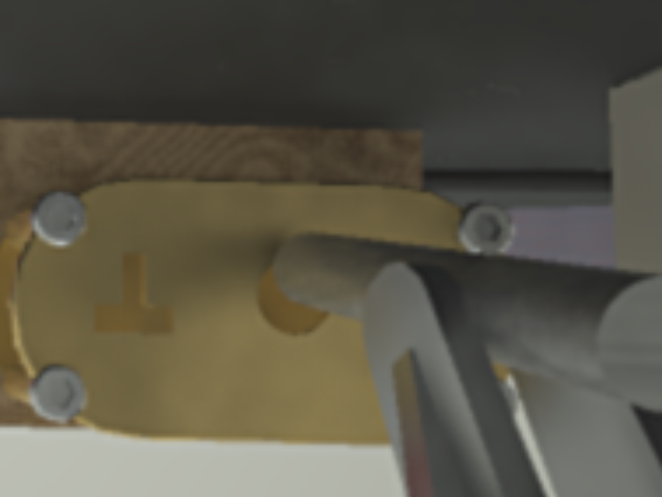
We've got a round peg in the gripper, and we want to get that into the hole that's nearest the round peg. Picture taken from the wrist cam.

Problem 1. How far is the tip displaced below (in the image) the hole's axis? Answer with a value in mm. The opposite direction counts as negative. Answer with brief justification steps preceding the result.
Tip at [311, 268], hole at [294, 297]
Gap along the axis ≈ 2.5 mm
Pushed straight in, it lands at [302, 269]
Its miss has a component of 27.9 px toward the top of the picture
Scale that way ≈ 8.19 px/mm
Offset = 27.9 / 8.19 = 3.4 mm
=> -3.4

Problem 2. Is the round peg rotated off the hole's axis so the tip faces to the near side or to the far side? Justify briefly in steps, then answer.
If it were straight, the round peg would be seen about 24° from end-on
It's seen about 20° from end-on
Its tail end leans 24 - 20 = 4° to the near side, so its tip points to the far side
=> Far side

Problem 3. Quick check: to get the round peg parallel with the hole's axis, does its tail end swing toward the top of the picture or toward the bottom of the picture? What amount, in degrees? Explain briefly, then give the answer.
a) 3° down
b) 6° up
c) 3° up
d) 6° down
Tip at [311, 268]
50 mm back along its center line: [545, 317]
If it were straight, that would be at [598, 243]
The difference has a component of 71.4 px toward the bottom of the picture
At about 13.08 px/mm, that's 71.4 / 13.08 = 5.5 mm
Its tail end leans asin(5.5 / 50) = 6° that way, so its tip points toward the top of the picture
=> b

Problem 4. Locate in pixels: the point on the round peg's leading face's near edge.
[273, 270]

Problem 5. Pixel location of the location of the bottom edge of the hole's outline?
[297, 335]

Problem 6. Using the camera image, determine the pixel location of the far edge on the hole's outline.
[331, 295]

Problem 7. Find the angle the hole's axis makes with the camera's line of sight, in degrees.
23

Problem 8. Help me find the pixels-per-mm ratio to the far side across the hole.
8.1

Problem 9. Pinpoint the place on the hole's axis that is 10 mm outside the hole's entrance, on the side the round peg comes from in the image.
[332, 296]

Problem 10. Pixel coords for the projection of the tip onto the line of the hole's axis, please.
[303, 297]
